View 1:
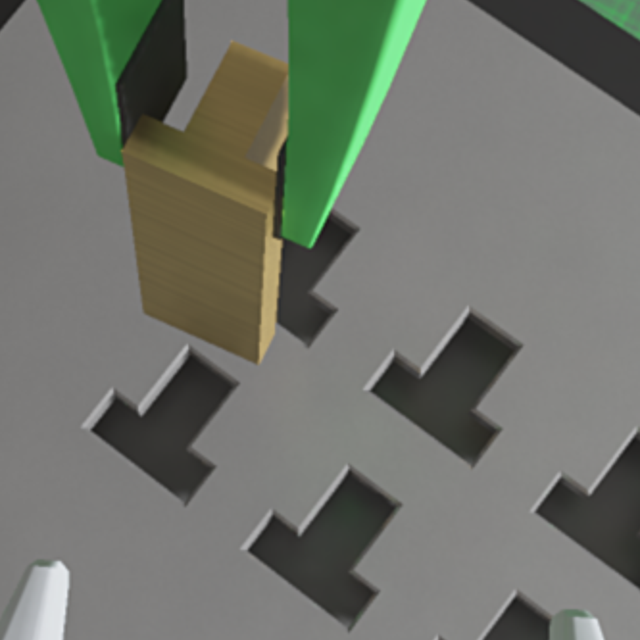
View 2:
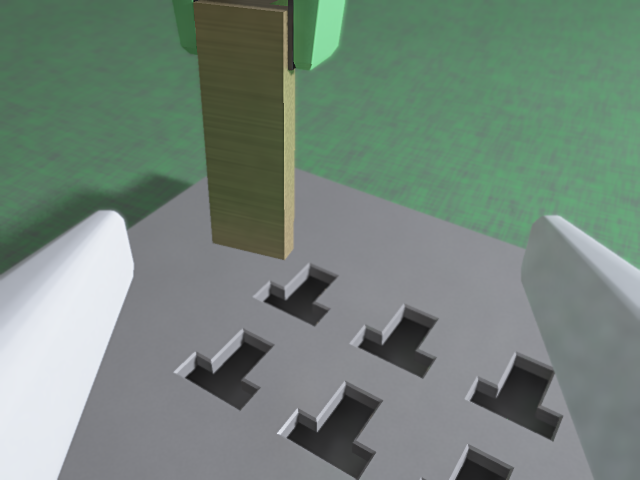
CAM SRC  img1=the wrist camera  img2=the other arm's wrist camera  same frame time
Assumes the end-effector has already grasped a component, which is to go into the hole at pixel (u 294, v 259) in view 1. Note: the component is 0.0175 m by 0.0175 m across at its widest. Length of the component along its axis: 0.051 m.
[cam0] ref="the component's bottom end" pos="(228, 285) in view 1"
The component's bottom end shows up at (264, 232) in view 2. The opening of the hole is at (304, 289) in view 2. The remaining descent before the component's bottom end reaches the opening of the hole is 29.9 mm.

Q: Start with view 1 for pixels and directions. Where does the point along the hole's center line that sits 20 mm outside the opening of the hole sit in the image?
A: (295, 222)
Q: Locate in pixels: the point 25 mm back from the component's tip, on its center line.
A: (228, 211)
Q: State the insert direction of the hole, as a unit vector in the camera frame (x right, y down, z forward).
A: [0.08, 0.21, 0.97]
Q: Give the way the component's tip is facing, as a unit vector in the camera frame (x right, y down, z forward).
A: [0.04, 0.32, 0.95]
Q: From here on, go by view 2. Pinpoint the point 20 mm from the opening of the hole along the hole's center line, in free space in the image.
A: (302, 232)
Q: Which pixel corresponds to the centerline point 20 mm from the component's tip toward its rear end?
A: (262, 152)
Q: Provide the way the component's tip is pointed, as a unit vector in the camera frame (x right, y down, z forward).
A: [-0.03, 0.85, 0.53]
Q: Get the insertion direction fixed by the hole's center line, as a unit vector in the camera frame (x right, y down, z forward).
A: [0.00, 0.78, 0.63]
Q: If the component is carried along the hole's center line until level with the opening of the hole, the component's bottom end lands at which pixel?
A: (271, 322)
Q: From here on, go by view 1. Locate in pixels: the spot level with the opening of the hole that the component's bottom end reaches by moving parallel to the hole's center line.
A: (235, 334)
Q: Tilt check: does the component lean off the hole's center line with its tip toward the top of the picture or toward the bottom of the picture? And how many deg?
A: 7° down
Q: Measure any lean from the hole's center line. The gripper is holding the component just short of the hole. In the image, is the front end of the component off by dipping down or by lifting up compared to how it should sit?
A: down
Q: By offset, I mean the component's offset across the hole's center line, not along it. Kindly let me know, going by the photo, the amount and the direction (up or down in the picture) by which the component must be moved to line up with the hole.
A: Up, 12 mm
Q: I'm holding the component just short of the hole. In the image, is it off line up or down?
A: down
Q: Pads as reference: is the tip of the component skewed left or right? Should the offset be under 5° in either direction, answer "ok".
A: ok
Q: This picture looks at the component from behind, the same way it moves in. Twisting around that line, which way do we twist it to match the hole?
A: Clockwise.
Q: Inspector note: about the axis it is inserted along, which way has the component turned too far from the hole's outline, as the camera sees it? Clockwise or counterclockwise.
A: counterclockwise
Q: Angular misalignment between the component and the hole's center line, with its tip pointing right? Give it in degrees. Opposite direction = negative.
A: -2
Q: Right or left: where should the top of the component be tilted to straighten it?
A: left
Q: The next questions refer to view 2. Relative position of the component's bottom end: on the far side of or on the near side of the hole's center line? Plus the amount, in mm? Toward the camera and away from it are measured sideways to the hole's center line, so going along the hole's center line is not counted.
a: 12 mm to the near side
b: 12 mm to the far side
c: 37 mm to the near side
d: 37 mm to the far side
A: a
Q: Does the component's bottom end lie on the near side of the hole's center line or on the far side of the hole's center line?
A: Near side
